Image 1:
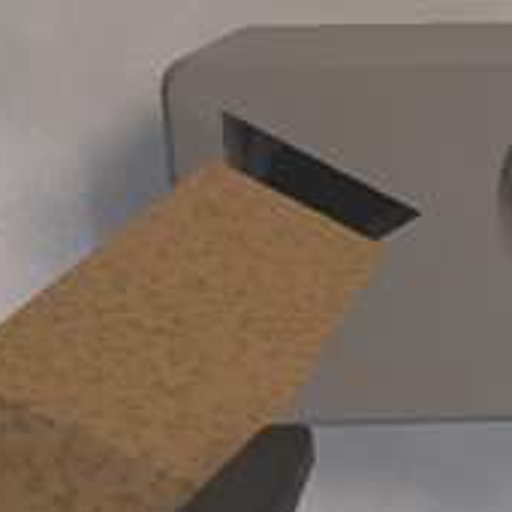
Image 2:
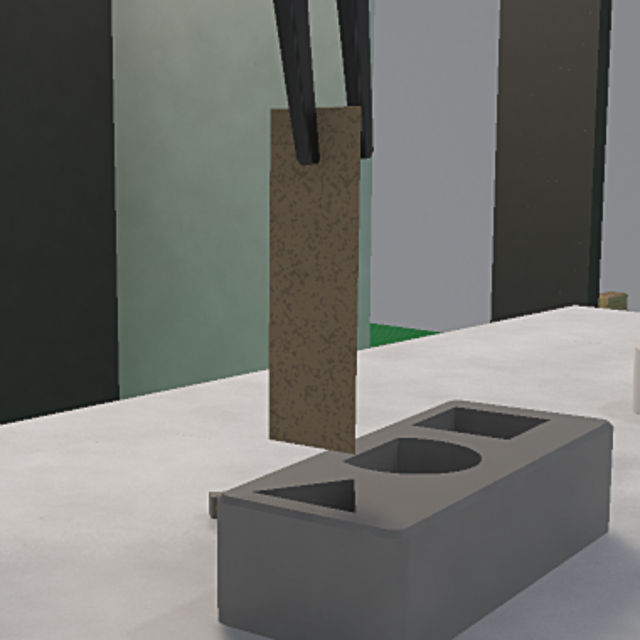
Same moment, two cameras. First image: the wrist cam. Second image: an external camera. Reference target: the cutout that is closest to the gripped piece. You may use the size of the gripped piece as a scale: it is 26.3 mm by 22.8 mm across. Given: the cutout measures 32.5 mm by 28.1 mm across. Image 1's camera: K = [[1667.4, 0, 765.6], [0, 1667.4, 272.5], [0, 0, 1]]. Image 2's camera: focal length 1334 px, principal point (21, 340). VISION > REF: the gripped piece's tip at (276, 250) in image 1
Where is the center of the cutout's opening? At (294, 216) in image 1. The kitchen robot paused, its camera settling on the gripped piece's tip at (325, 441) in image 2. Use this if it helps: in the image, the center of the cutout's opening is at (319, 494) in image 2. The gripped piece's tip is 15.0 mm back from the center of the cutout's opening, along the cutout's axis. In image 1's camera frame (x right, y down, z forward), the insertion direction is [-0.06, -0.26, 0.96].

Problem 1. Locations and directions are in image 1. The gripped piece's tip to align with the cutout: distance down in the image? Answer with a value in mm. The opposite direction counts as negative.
-1.3
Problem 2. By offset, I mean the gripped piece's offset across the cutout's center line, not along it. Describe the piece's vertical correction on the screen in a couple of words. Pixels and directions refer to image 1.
Move it up
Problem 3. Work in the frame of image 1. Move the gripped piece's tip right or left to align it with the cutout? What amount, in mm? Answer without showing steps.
Left, 0.5 mm
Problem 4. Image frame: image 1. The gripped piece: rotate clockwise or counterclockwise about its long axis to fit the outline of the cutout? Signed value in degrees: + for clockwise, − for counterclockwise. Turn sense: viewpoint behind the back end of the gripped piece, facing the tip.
0
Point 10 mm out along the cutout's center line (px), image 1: (279, 232)
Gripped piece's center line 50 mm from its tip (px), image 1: (176, 365)
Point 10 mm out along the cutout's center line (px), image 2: (320, 458)
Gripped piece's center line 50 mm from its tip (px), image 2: (327, 257)
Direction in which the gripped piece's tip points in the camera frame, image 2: [0.03, 0.98, 0.17]
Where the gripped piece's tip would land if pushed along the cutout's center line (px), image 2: (325, 494)
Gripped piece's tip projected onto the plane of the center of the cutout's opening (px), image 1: (299, 224)
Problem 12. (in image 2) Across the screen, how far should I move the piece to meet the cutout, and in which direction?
1.4 mm to the left
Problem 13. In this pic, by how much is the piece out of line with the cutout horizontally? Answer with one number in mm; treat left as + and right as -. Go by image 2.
-1.4 mm
